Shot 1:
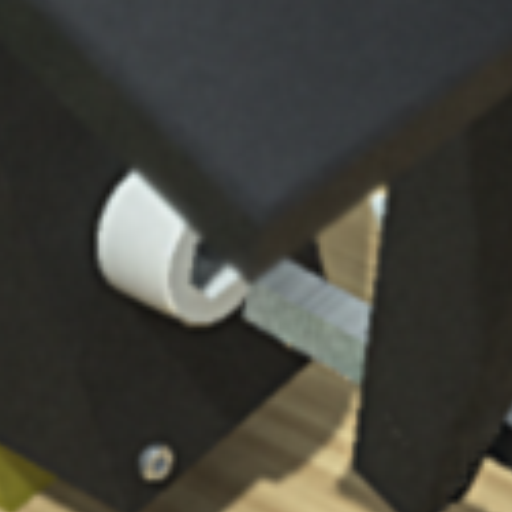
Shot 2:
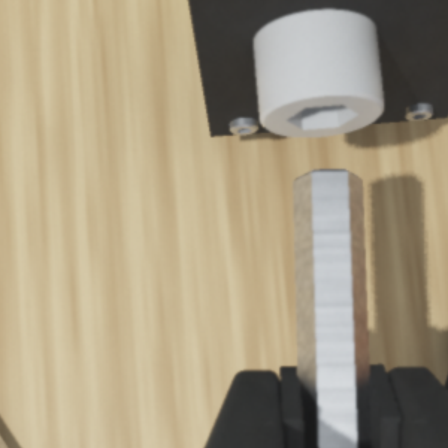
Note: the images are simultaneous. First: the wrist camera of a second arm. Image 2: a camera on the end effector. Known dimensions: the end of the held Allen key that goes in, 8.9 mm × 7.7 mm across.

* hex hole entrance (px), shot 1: x=218, y=259
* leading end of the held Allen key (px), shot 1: x=269, y=292
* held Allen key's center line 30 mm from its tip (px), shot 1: x=466, y=403
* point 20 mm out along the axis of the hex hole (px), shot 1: x=351, y=323
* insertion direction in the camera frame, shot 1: [-0.80, -0.39, 0.45]
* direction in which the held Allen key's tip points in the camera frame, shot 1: [-0.77, -0.43, 0.48]
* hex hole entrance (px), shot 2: x=322, y=117
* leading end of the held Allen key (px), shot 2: x=327, y=176
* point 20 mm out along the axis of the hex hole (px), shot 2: x=336, y=272
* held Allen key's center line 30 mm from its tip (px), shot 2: x=334, y=414
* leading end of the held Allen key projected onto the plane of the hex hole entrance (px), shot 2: x=322, y=121
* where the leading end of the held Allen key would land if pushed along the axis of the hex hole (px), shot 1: x=222, y=269

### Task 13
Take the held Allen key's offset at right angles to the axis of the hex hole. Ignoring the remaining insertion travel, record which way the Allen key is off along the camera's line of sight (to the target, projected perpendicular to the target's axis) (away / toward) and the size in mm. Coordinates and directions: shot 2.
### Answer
Away, 1.6 mm

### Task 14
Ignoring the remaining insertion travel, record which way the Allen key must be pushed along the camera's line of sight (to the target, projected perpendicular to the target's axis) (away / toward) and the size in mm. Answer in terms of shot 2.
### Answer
Toward, 1.6 mm

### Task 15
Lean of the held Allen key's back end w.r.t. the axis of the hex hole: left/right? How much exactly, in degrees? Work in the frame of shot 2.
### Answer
left, 3.5°

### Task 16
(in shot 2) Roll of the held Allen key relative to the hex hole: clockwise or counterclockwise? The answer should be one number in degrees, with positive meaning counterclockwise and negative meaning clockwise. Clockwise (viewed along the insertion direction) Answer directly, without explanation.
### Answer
0.1

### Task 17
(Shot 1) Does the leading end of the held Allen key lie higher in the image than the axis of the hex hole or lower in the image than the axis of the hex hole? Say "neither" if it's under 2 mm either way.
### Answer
neither
